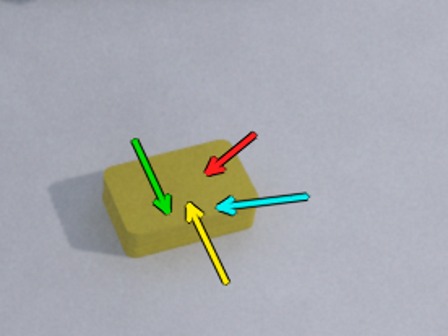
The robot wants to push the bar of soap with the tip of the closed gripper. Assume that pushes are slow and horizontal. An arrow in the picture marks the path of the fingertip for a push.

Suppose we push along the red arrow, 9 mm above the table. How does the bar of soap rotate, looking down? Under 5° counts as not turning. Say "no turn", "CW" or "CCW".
no turn
